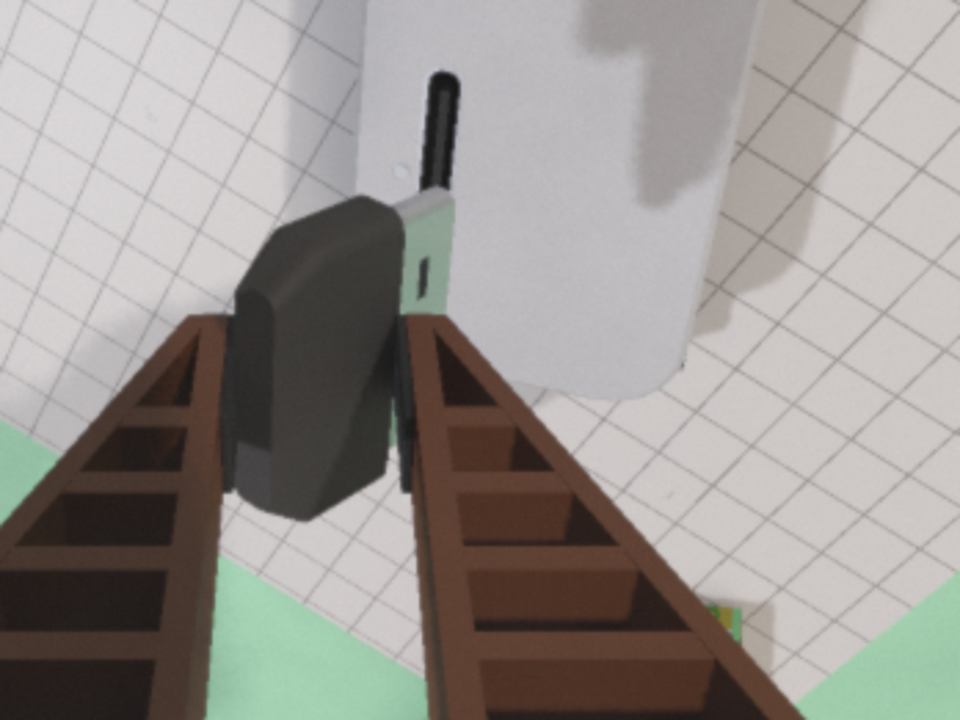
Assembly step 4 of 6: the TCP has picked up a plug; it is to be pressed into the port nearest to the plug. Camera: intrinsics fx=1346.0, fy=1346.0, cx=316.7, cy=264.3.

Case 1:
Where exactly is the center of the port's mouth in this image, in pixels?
[435, 177]
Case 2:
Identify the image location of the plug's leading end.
[433, 310]
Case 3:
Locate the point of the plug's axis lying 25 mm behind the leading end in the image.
[284, 386]
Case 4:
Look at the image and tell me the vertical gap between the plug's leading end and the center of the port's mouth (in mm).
35.0 mm
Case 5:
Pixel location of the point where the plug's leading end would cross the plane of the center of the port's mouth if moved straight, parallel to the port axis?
[489, 182]
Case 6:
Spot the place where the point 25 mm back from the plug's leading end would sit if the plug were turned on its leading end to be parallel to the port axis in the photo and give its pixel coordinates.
[378, 432]
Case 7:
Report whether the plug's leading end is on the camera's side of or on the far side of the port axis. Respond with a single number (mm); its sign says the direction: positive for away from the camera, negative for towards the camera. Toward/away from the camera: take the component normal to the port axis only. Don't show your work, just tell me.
-2.9
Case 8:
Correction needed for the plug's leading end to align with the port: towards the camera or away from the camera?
away
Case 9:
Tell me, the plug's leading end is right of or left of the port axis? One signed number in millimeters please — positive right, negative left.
7.3
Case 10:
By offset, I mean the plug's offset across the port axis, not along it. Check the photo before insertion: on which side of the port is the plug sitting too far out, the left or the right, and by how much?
The right, 7.3 mm
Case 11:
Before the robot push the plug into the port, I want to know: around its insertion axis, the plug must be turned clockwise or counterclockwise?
Clockwise
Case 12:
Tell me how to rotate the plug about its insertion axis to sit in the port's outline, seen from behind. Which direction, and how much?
Clockwise, 2.1 degrees
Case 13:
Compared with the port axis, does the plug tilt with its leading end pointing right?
yes
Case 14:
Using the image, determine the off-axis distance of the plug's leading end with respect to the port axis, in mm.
7.9 mm
